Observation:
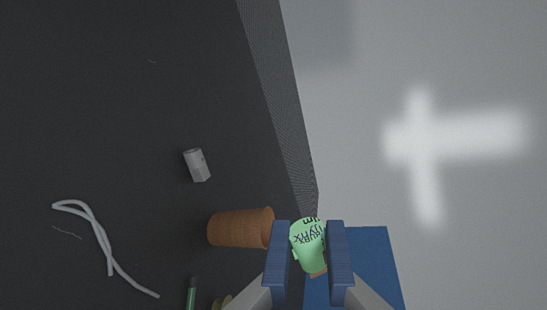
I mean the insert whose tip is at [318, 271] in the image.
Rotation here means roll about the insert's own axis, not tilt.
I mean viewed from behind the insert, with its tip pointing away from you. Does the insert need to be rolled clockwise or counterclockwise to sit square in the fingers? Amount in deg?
clockwise, 19 deg

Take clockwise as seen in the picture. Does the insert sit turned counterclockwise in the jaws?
yes
